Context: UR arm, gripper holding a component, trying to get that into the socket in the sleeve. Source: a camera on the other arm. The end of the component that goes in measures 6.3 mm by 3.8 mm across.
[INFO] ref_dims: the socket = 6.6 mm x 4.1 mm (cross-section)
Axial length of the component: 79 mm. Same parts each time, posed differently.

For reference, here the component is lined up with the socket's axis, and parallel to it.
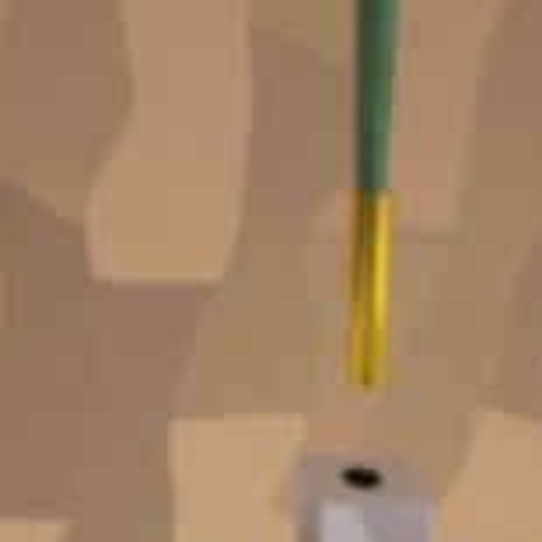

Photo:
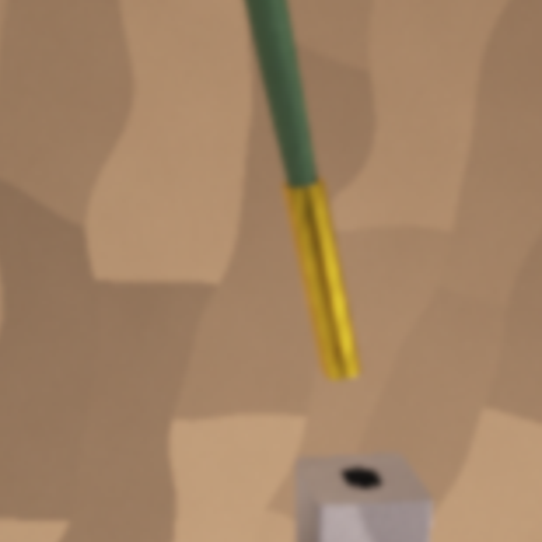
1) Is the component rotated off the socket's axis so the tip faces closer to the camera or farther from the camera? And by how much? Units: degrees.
Farther, 2.1°
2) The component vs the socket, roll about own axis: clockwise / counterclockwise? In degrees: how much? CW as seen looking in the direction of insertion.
Counterclockwise, 2.4°
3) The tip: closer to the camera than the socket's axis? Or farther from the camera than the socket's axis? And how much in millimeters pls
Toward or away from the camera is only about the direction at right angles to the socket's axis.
Closer, 0.7 mm
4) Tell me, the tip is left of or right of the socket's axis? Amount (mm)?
Left, 2.5 mm

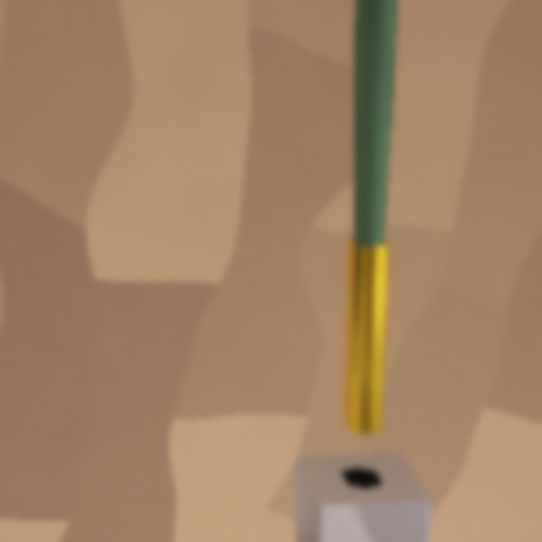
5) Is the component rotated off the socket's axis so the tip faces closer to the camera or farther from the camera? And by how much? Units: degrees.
0.0°
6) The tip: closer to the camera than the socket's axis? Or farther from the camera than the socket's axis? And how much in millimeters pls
Closer, 0.1 mm
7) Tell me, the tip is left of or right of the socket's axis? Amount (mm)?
Left, 0.1 mm

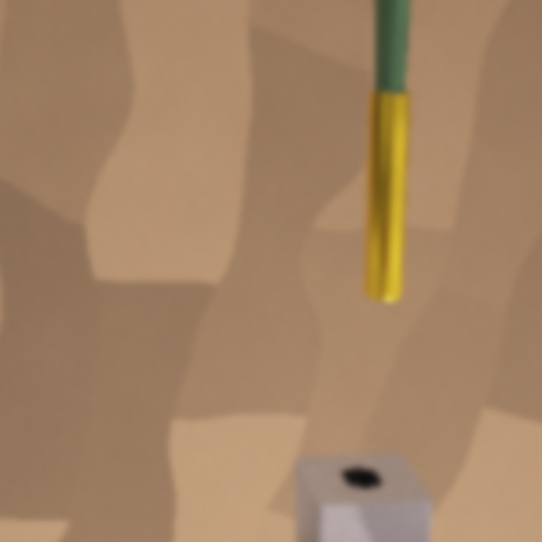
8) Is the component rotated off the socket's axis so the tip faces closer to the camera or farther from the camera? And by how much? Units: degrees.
0.0°
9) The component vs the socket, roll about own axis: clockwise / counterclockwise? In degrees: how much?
Clockwise, 6.3°
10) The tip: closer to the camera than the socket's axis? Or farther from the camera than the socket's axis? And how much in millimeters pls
Farther, 0.4 mm
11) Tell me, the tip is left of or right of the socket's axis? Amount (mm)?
Right, 1.5 mm

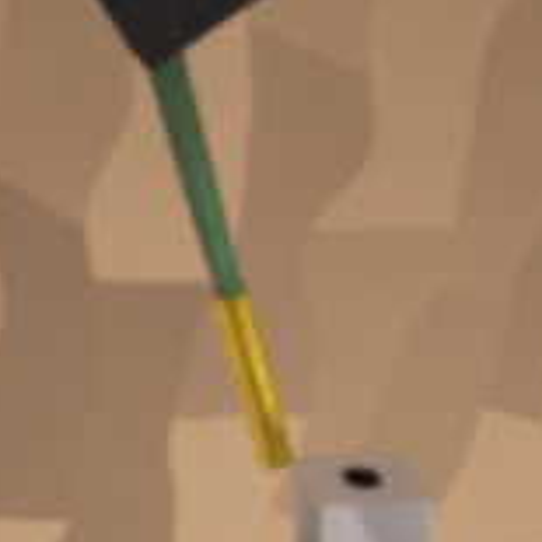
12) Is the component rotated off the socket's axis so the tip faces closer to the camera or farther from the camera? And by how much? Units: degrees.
Farther, 3.0°
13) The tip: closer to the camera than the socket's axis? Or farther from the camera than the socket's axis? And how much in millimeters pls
Farther, 3.4 mm
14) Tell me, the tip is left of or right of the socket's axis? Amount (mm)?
Left, 9.4 mm

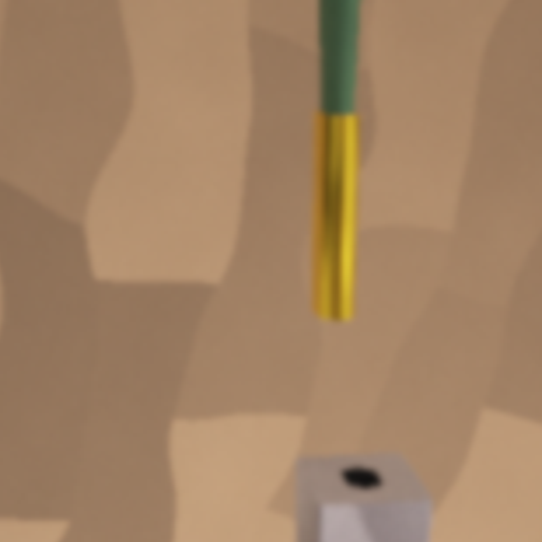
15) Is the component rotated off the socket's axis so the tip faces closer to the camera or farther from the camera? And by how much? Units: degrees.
Closer, 0.1°
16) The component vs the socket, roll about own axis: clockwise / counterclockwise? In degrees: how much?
Counterclockwise, 4.9°
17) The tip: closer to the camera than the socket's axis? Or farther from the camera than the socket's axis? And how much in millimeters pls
0.0 mm
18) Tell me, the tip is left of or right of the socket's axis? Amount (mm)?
Left, 3.5 mm

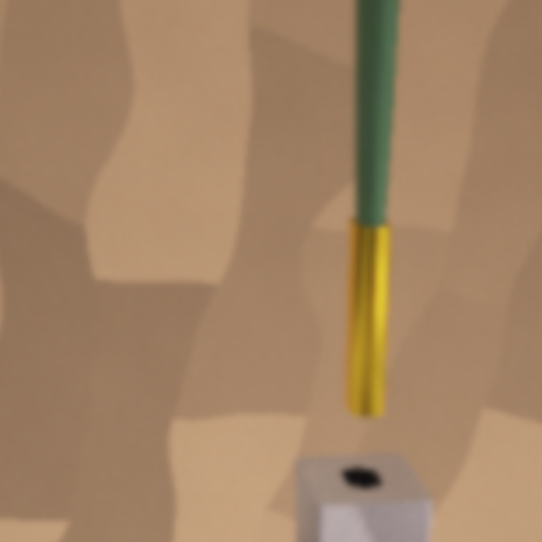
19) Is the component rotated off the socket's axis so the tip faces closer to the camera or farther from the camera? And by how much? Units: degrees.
Farther, 0.1°
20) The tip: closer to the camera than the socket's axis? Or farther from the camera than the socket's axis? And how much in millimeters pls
0.0 mm
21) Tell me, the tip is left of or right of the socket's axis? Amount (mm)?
0.0 mm

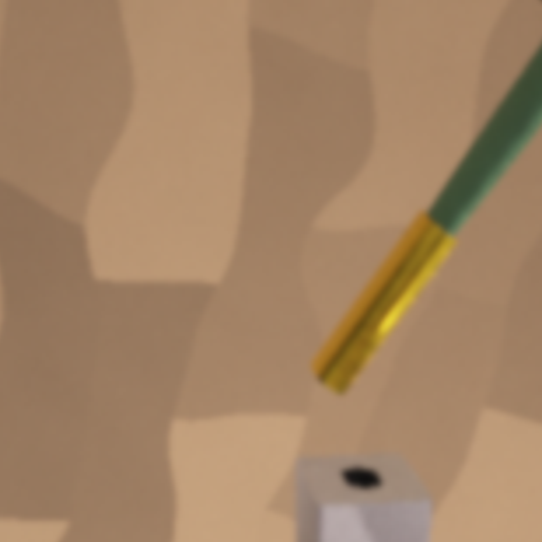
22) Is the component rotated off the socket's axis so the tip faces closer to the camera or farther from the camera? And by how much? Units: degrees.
Closer, 1.9°
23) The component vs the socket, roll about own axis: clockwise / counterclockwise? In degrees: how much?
Counterclockwise, 3.0°
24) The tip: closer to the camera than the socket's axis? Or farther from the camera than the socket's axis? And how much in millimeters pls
Closer, 1.6 mm
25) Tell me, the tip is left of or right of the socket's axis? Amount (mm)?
Left, 4.0 mm
